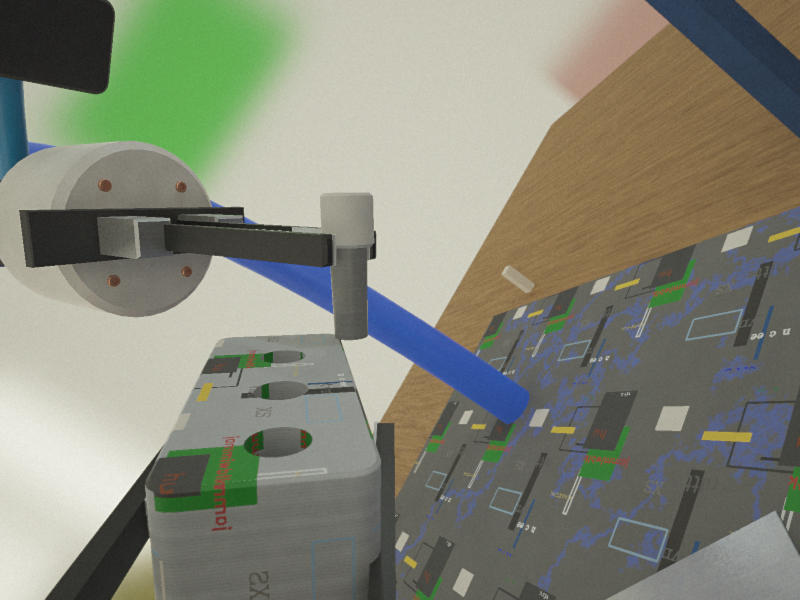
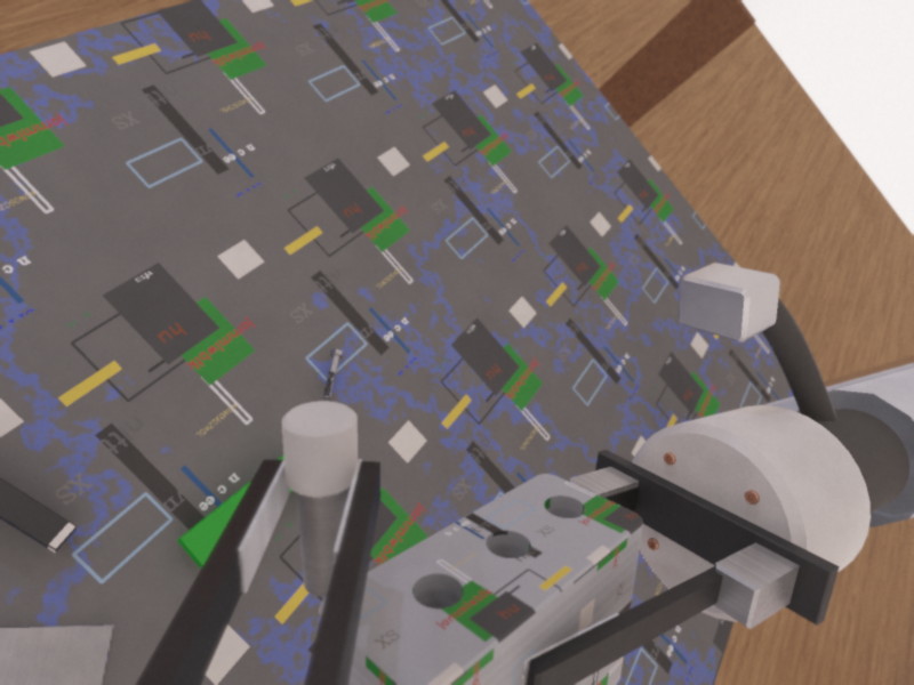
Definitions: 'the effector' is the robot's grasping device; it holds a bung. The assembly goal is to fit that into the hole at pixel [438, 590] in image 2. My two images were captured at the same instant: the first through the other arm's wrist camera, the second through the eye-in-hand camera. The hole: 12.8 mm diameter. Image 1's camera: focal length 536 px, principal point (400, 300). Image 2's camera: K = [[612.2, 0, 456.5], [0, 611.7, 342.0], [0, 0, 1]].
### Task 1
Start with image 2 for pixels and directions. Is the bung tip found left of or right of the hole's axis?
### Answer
Left
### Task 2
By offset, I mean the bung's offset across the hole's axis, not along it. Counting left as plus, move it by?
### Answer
-27.8 mm
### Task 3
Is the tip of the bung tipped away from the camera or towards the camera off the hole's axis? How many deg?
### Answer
2° away
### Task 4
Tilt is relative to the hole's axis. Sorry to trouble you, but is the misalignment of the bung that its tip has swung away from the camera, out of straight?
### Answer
Yes
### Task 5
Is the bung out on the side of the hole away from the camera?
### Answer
Yes
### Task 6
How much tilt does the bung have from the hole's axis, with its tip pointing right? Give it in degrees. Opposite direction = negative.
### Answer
0
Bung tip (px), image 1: (351, 336)
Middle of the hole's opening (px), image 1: (283, 356)
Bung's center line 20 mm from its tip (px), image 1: (349, 275)
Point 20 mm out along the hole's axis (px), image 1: (280, 288)
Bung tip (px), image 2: (325, 580)
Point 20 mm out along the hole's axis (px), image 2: (440, 521)
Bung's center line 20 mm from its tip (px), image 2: (323, 513)
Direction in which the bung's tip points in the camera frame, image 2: [-0.04, 0.94, 0.33]
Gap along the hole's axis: 0.0003 m
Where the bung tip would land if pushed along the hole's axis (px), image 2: (325, 581)
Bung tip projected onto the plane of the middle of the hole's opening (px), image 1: (351, 337)
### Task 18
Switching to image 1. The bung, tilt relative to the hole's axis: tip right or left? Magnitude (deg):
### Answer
1° right
